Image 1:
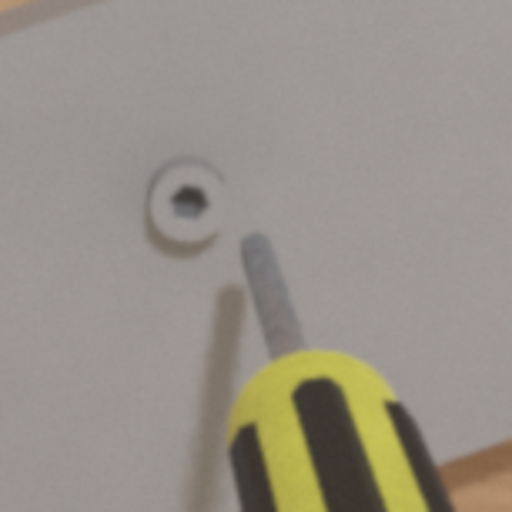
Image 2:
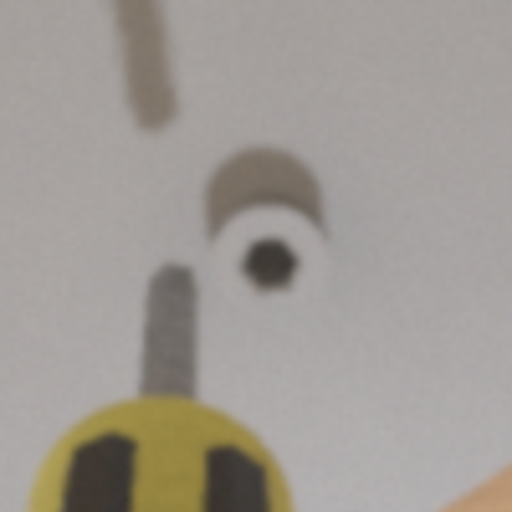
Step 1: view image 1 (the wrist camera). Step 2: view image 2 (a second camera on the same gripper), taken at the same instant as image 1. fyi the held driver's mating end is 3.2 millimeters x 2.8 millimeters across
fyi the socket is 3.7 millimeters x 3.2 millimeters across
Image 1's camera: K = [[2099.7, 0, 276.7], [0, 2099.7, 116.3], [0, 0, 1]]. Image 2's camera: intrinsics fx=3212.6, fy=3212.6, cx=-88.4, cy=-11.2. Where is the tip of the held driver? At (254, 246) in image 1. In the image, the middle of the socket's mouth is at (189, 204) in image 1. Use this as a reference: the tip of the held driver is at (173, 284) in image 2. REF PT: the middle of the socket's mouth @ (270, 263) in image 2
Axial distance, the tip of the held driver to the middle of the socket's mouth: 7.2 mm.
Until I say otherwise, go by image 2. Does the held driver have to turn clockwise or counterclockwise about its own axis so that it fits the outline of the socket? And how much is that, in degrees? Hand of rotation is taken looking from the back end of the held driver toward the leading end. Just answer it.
18.7 degrees counterclockwise

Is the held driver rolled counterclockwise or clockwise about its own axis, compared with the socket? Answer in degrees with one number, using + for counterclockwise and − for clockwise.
-18.7

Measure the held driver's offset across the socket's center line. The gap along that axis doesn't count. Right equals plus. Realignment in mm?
6.2 mm

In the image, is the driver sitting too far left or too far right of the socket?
Left
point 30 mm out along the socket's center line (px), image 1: (213, 306)
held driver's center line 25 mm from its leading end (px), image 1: (284, 337)
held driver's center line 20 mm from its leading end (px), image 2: (168, 375)
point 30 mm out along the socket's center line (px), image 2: (278, 399)
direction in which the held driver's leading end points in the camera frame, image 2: [0.09, -0.17, 0.98]
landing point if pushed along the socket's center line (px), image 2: (175, 256)
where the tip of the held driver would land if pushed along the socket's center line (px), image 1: (247, 224)
